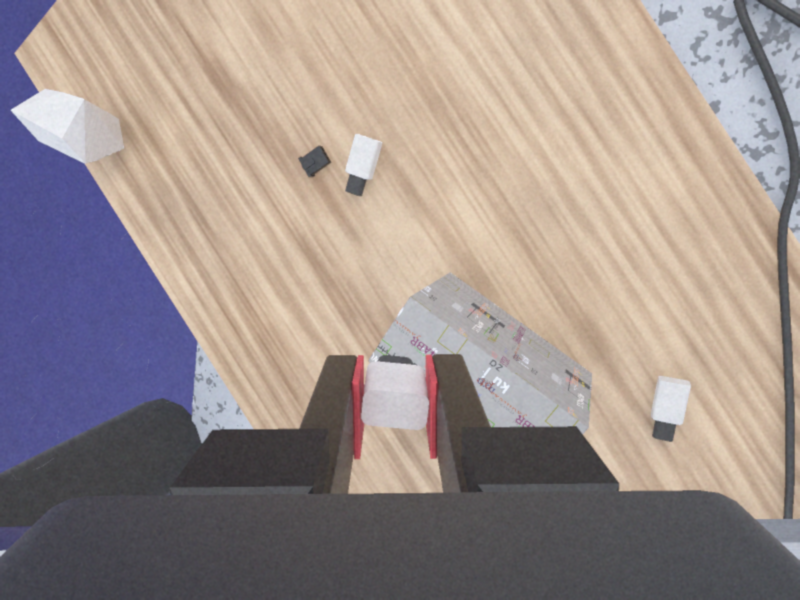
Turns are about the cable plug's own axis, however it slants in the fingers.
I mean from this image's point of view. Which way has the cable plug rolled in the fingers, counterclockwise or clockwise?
Clockwise

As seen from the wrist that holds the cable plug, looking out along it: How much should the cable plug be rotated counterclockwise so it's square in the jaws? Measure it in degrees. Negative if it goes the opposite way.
6.2

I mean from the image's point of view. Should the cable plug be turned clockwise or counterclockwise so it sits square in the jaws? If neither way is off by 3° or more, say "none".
Counterclockwise

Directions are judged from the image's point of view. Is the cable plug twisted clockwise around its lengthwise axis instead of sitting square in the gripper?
Yes

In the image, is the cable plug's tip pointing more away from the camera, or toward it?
Away
